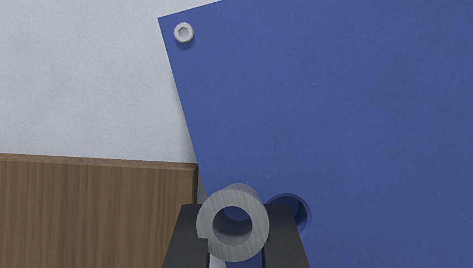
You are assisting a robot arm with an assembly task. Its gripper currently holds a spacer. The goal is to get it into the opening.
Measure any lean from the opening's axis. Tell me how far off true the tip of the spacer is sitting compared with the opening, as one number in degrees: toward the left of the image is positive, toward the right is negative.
-5°
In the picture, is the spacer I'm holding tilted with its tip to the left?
No
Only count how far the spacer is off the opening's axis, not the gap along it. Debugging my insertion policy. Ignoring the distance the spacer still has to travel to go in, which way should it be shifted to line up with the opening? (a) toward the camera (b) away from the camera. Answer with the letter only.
b
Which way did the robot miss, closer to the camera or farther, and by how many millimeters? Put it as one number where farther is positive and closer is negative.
-7.3 mm
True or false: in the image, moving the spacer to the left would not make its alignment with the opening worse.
False
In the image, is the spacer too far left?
Yes
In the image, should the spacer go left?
No
